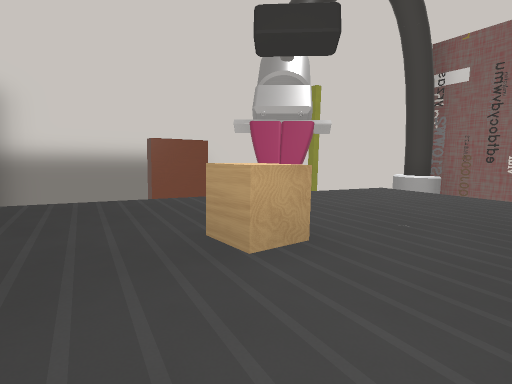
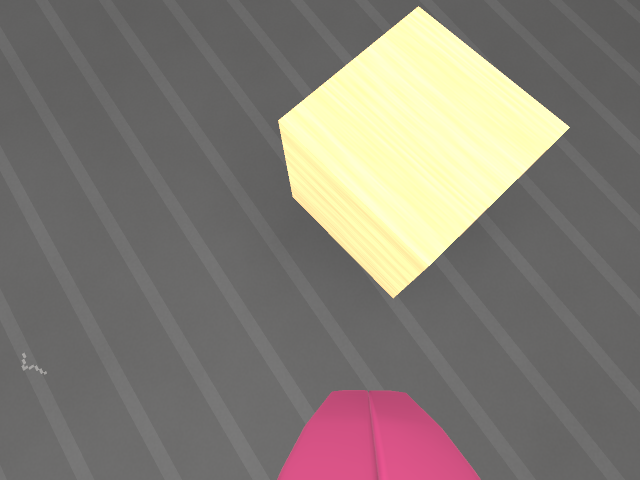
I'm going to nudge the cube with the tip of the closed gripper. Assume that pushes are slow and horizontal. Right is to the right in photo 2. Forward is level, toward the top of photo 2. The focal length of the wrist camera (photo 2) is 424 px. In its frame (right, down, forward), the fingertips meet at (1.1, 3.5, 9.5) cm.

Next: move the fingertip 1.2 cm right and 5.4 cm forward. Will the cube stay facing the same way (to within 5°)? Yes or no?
No

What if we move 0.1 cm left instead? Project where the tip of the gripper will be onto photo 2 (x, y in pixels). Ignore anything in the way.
(364, 395)

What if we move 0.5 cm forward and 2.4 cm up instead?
(381, 374)
